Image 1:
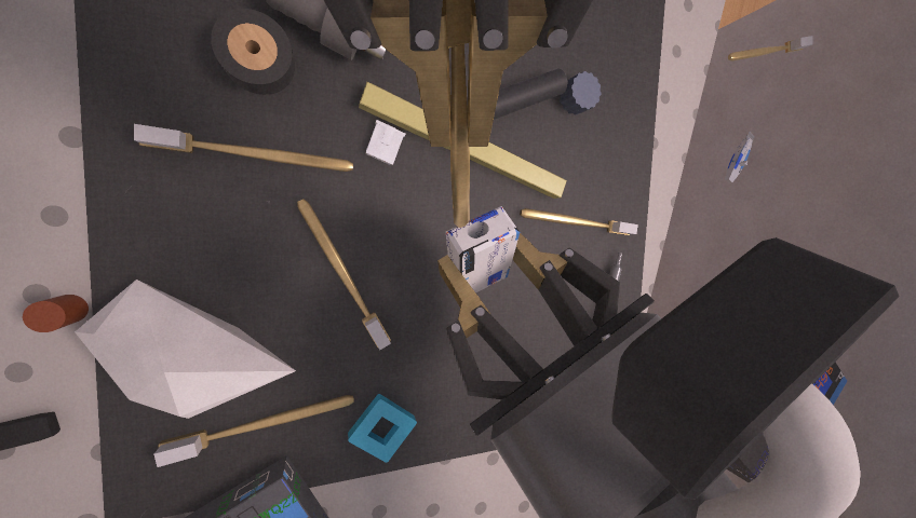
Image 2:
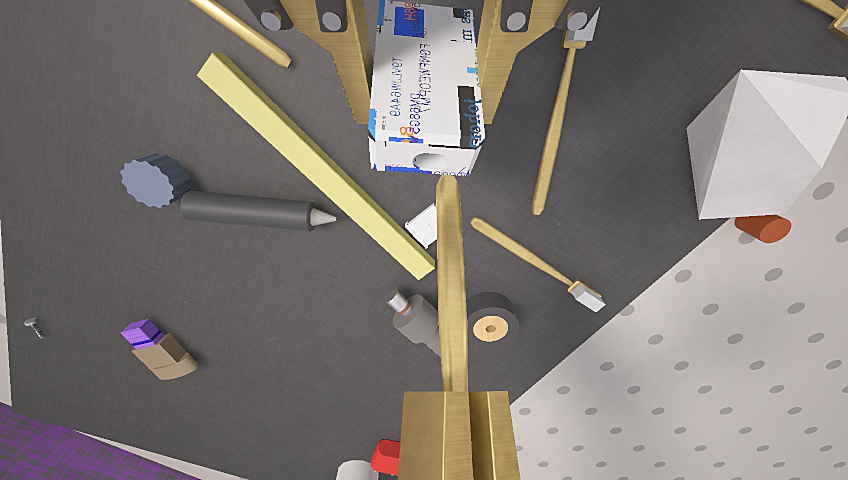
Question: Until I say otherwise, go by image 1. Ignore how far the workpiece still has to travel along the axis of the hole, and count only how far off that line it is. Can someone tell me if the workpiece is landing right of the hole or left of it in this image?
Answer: It's landing left of it.
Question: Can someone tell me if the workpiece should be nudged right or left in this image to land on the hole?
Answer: It should be nudged right.
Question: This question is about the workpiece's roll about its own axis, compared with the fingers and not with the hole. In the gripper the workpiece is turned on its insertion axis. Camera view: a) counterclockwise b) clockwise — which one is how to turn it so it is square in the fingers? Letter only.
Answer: b
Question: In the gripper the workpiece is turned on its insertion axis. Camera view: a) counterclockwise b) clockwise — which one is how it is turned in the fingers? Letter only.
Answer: a
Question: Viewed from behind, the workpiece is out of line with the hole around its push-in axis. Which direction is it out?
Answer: Clockwise
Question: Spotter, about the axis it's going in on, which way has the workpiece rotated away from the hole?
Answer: Clockwise
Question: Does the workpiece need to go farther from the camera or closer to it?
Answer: Closer to the camera, by 2.1 mm.
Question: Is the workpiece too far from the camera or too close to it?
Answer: Too far from the camera, by 2.1 mm.
